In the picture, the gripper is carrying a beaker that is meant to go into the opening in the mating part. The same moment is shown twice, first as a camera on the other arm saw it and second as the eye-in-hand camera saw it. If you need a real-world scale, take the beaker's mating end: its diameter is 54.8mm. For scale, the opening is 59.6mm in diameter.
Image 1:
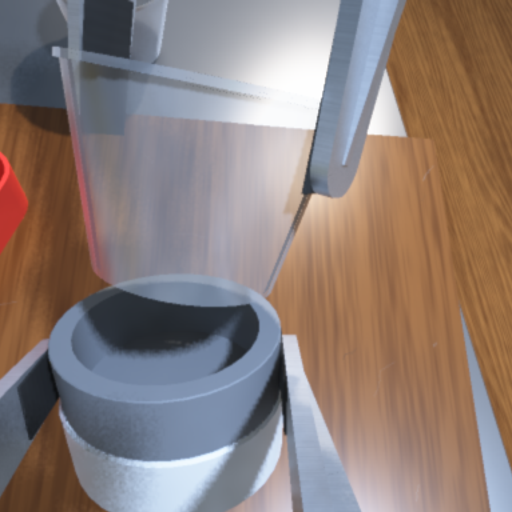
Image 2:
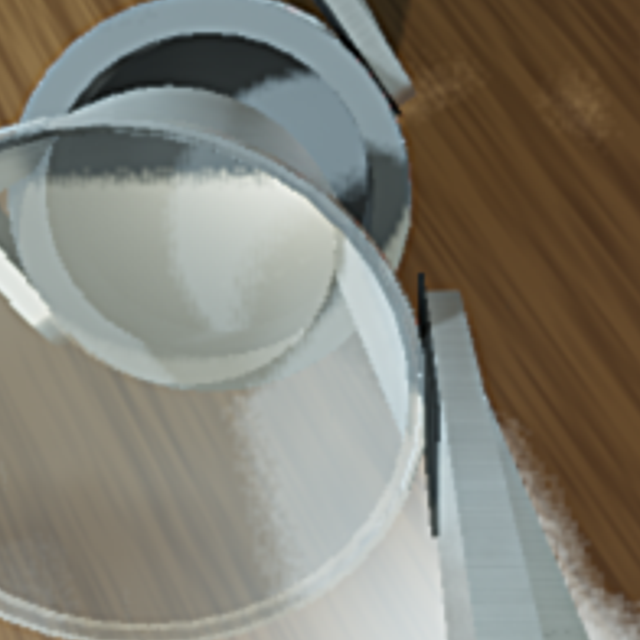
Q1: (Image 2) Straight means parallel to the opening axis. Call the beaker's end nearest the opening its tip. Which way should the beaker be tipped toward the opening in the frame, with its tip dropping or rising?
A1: dropping
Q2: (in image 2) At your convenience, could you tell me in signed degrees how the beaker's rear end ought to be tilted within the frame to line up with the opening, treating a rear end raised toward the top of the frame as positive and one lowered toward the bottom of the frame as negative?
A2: +14°
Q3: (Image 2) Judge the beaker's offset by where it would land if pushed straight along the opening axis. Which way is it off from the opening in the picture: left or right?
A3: Left
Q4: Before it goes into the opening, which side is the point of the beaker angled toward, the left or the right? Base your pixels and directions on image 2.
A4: It's angled toward the right.
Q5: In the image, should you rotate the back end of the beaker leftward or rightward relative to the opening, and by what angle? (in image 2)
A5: Rightward, 2°
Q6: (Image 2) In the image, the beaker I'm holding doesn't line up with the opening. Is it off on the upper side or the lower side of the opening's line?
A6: lower
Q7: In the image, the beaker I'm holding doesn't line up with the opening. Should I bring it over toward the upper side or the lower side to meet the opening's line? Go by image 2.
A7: upper
